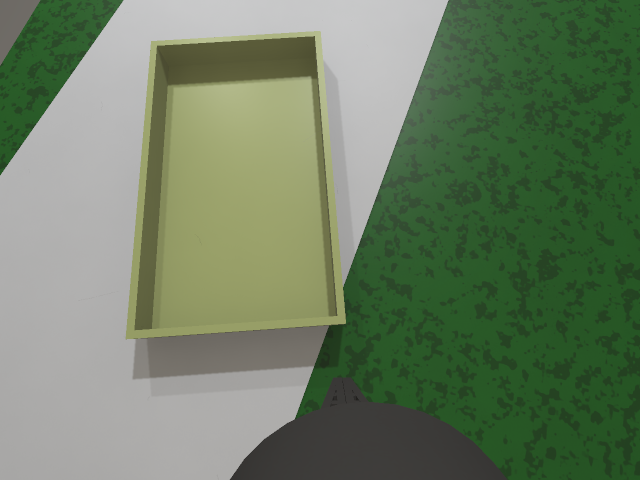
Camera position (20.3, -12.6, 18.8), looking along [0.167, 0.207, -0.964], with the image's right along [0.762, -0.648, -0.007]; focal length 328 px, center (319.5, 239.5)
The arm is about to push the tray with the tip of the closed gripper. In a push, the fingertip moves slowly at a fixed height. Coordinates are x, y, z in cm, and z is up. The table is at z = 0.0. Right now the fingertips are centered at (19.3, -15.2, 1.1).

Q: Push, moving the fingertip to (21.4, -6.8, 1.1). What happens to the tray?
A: It slides along with almost no turn.
